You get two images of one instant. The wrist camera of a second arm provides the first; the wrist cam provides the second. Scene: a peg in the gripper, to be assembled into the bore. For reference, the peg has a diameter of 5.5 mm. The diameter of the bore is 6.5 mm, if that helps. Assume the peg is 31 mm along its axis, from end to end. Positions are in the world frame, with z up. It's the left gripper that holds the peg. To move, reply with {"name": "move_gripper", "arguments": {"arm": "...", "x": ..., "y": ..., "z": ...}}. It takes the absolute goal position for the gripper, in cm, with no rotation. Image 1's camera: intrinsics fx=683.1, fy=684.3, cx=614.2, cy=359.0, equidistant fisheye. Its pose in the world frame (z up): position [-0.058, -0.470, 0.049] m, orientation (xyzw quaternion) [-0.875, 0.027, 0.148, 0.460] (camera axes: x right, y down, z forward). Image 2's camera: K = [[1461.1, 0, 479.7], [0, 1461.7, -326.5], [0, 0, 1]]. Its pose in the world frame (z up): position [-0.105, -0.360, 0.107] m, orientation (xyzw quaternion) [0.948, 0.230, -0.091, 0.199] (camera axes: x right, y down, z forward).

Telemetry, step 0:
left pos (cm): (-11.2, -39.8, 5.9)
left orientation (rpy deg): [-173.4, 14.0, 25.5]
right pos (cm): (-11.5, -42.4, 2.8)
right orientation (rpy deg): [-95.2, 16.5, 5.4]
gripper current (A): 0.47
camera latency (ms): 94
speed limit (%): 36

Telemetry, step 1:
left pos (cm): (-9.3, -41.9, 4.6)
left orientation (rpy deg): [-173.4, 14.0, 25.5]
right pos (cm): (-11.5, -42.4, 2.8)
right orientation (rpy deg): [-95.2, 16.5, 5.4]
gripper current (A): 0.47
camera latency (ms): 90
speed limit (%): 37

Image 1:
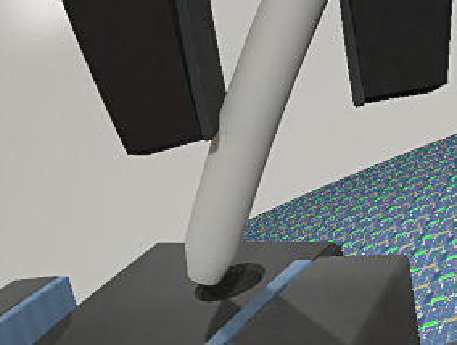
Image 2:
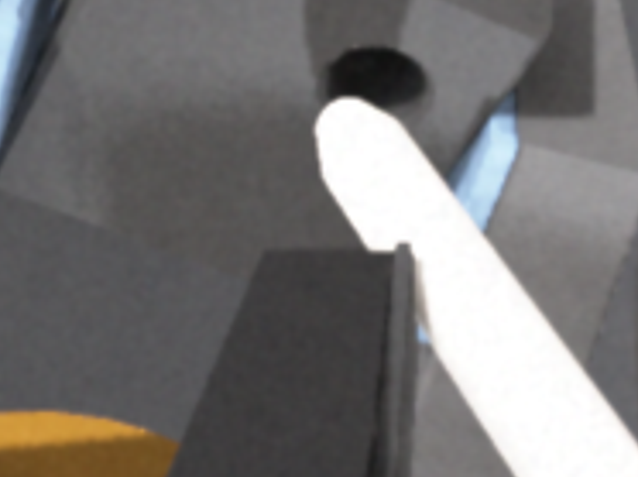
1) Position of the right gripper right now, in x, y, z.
(-11.5, -42.4, 2.8)
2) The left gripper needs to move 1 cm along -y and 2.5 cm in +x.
{"name": "move_gripper", "arguments": {"arm": "left", "x": -6.8, "y": -42.9, "z": 4.6}}
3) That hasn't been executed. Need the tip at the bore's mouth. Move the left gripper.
{"name": "move_gripper", "arguments": {"arm": "left", "x": -9.2, "y": -41.7, "z": 4.4}}
